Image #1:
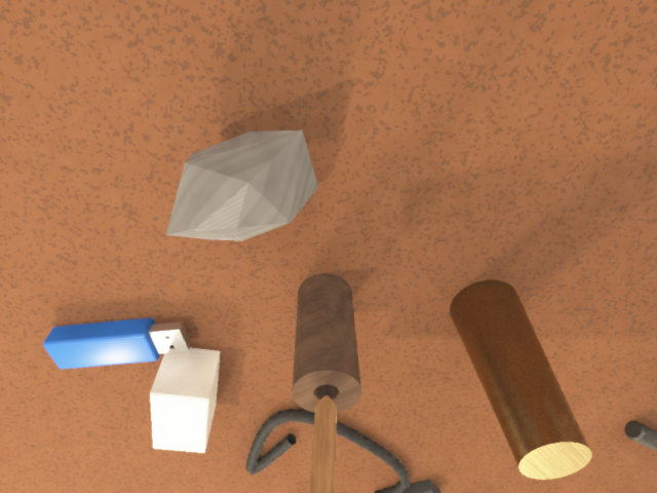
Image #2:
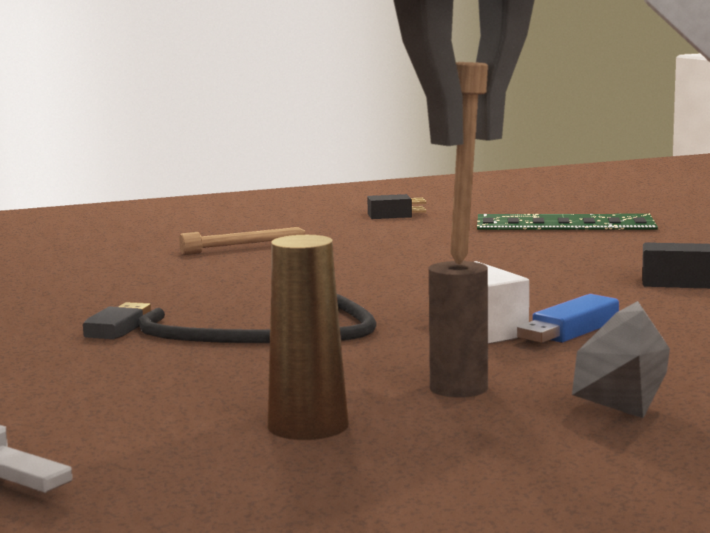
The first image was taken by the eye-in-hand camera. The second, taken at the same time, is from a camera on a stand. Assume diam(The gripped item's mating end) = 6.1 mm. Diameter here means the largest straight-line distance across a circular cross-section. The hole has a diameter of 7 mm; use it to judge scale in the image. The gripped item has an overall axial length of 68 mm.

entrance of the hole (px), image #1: (326, 393)
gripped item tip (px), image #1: (326, 397)
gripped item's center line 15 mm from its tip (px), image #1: (324, 445)
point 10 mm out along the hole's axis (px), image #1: (327, 424)
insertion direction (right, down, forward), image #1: [-0.02, -0.58, 0.82]
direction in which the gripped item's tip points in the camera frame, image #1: [0.04, -0.55, 0.83]
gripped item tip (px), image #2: (458, 263)
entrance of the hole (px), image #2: (458, 267)
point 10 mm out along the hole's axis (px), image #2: (458, 239)
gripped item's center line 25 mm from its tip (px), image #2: (462, 191)
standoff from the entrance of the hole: 1 mm
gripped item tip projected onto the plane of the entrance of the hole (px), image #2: (458, 267)
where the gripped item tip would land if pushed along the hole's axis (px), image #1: (326, 392)
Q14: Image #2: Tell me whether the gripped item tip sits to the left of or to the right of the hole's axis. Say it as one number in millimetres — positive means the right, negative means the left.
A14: 0
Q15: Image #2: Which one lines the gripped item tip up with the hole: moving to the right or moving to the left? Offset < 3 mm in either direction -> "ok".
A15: ok
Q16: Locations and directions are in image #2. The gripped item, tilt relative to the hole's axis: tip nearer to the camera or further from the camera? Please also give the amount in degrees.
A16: 1° nearer
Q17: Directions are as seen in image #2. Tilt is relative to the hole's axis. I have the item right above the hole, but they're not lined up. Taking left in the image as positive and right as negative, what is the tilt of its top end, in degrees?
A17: -4°
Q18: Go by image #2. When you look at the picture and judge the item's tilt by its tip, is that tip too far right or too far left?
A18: The tip is too far left.
